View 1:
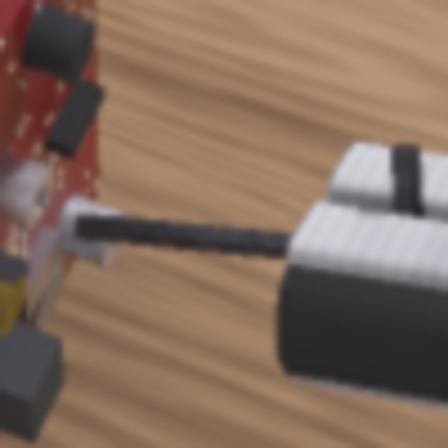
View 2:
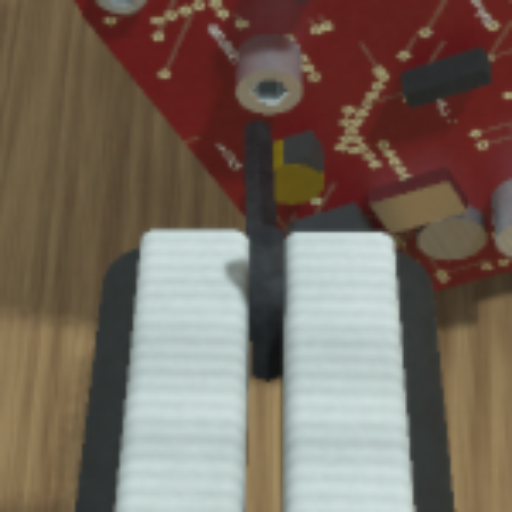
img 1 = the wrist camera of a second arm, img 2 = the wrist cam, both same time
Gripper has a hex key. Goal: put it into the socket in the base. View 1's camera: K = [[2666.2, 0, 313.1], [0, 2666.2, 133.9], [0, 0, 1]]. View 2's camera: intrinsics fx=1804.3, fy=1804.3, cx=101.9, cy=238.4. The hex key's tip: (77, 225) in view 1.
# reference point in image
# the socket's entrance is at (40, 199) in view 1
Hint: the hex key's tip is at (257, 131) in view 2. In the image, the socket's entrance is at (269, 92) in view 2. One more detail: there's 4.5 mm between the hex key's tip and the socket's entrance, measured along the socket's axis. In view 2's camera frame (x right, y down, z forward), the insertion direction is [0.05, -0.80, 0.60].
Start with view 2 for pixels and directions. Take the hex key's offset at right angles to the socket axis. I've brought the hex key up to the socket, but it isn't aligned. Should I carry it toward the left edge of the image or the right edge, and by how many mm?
The right edge, 1.1 mm

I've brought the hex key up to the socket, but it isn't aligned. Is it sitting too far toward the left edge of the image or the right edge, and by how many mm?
The left edge, 1.1 mm

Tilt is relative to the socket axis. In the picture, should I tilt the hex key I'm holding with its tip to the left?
No

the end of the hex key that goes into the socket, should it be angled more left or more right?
right

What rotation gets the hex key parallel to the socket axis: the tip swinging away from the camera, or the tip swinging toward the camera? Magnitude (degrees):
17.1 degrees toward

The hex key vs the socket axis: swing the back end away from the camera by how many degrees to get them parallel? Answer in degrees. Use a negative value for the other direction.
17.1

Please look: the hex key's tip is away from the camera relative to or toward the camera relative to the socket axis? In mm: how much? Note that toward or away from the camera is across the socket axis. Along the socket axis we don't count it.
0.5 mm away

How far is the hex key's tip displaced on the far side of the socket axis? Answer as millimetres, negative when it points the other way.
0.5
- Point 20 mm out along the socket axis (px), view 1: (232, 273)
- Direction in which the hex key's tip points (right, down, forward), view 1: [-0.96, -0.08, 0.28]
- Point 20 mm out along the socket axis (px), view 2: (269, 261)
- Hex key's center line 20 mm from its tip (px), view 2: (262, 257)
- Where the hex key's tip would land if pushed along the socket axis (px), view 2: (257, 95)
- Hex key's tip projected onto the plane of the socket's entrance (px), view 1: (35, 209)
